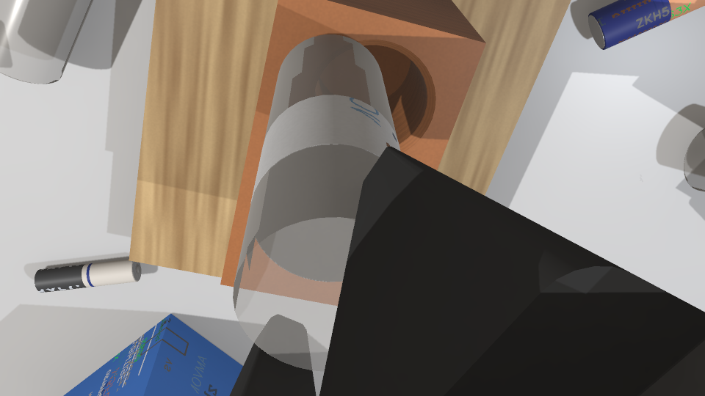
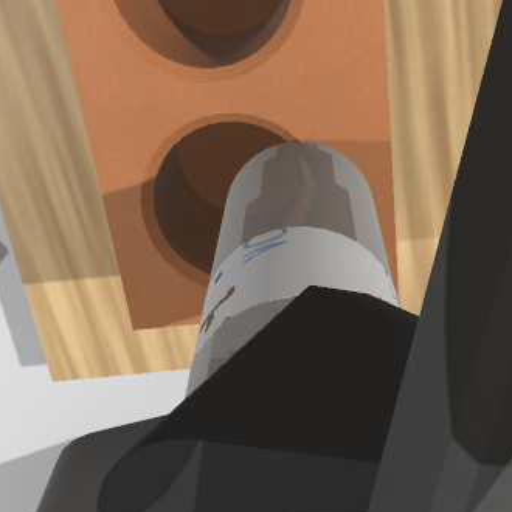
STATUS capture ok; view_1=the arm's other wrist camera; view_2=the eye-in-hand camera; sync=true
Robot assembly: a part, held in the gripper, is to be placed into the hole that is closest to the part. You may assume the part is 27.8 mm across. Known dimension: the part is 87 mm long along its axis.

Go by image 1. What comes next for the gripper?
Move the part 10.4 mm right and 6.3 mm away from the camera. Then push it straight in.
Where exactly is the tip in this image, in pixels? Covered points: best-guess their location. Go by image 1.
(330, 85)
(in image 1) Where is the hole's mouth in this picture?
(371, 104)
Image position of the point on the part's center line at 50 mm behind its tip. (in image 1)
(331, 175)
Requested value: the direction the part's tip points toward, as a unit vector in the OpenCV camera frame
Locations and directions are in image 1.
[-0.04, -0.51, 0.86]
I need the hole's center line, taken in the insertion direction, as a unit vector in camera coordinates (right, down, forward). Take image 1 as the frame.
[-0.04, -0.51, 0.86]
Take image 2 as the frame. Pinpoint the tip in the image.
(300, 213)
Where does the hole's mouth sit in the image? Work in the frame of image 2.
(235, 208)
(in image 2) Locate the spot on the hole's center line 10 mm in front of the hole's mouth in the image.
(231, 227)
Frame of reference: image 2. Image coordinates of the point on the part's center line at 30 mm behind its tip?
(301, 280)
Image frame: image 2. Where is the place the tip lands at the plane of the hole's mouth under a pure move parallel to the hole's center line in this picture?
(300, 213)
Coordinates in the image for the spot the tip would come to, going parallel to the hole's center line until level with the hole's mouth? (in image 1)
(330, 85)
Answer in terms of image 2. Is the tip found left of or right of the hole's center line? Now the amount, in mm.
right, 12.2 mm
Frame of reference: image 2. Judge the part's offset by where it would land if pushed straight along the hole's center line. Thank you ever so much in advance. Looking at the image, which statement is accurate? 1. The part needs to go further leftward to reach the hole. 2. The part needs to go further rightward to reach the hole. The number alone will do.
1
